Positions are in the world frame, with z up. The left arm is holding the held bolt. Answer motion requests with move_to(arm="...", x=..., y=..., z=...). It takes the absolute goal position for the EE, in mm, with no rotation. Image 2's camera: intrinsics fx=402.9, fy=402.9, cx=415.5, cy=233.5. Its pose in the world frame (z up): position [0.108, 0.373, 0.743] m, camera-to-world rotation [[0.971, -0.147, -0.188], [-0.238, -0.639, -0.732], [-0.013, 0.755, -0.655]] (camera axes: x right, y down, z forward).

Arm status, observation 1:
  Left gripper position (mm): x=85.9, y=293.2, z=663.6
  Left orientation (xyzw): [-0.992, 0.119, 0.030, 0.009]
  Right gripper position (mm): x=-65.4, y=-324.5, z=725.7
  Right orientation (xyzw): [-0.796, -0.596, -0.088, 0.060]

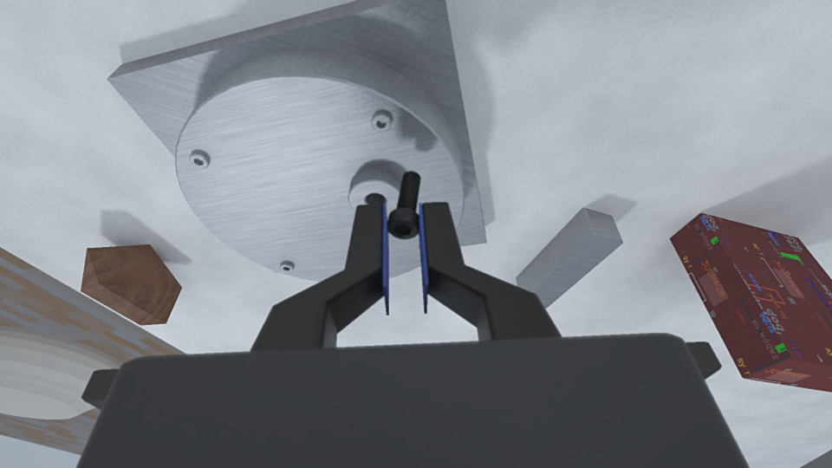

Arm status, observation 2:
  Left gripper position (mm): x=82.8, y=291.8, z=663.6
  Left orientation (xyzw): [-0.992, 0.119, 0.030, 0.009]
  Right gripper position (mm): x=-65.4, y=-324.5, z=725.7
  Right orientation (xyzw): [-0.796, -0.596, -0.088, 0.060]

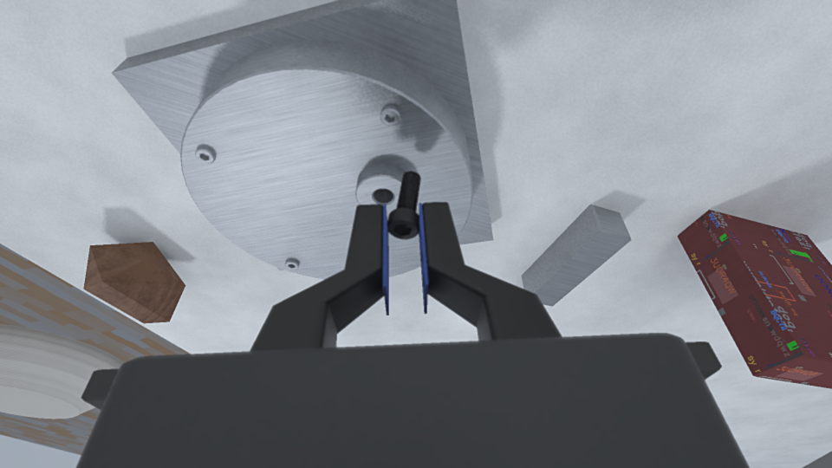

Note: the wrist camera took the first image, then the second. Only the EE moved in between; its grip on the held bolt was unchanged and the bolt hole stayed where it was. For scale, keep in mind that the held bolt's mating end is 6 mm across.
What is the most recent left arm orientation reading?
[-0.992, 0.119, 0.030, 0.009]

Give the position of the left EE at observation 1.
x=85.9, y=293.2, z=663.6

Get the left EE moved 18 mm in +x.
move_to(arm="left", x=100.8, y=291.8, z=663.6)
